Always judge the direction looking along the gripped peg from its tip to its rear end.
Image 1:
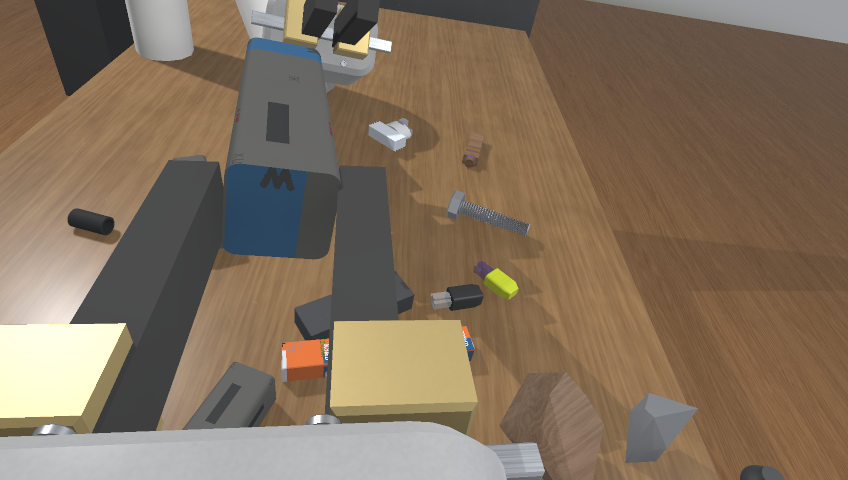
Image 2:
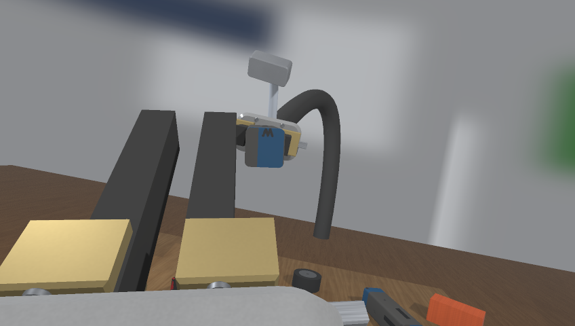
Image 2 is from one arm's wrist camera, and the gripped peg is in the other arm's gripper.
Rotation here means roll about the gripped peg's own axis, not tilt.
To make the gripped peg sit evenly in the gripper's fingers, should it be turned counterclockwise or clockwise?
Clockwise
